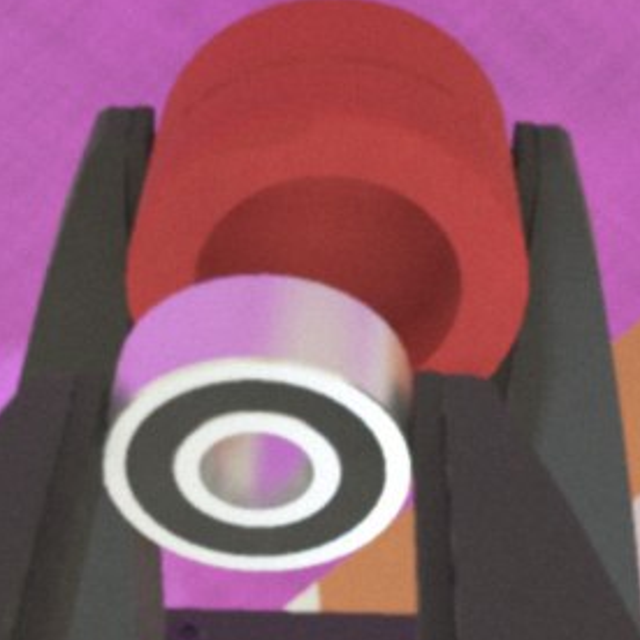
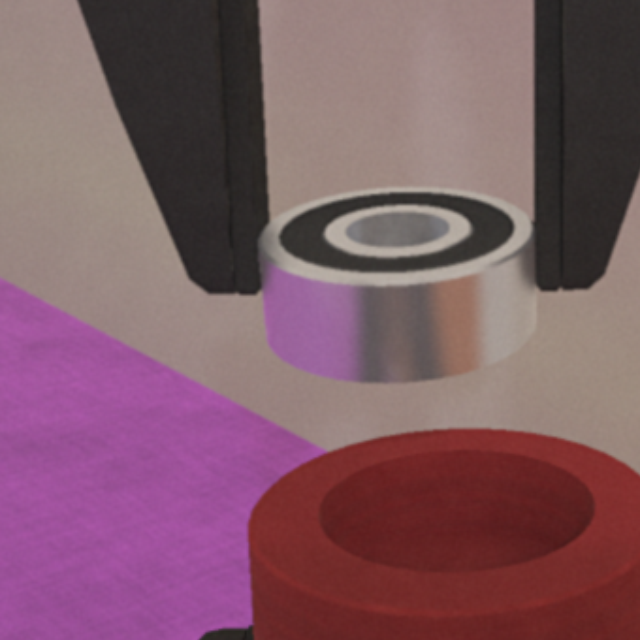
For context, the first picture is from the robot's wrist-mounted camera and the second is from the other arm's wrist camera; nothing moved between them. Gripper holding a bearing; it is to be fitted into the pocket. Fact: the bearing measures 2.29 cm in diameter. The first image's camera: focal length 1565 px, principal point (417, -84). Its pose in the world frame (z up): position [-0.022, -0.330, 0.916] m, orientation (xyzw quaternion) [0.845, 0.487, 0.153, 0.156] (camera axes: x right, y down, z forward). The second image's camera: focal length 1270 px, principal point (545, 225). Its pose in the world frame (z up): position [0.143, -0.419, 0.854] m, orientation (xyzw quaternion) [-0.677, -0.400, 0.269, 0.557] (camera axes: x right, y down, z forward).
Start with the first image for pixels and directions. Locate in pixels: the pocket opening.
(328, 289)

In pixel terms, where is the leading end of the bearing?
(265, 383)

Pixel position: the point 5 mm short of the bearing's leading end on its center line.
(260, 434)

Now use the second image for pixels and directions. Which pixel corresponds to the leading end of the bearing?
(402, 321)

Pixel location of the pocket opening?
(457, 504)

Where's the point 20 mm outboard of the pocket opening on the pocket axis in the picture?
(453, 280)

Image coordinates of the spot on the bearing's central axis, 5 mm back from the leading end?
(399, 267)

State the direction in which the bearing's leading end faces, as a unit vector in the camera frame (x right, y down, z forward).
[0.01, 0.94, 0.34]

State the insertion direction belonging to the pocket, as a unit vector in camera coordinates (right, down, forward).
[0.00, 0.97, 0.23]

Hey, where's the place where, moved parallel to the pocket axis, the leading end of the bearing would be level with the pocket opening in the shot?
(407, 491)

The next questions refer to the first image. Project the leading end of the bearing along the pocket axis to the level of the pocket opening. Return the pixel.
(276, 262)

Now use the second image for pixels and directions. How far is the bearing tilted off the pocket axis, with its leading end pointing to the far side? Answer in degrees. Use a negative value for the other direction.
+6.9

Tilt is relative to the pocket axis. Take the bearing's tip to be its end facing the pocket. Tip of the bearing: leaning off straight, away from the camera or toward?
Away

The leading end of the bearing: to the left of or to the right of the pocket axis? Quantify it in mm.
left, 4.4 mm

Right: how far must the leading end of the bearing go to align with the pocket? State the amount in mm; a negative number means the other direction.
+4.4

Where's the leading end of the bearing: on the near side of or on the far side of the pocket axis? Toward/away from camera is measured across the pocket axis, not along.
far side

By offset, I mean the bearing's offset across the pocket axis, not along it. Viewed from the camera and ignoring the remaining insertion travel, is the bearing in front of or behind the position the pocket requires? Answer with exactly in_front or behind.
behind
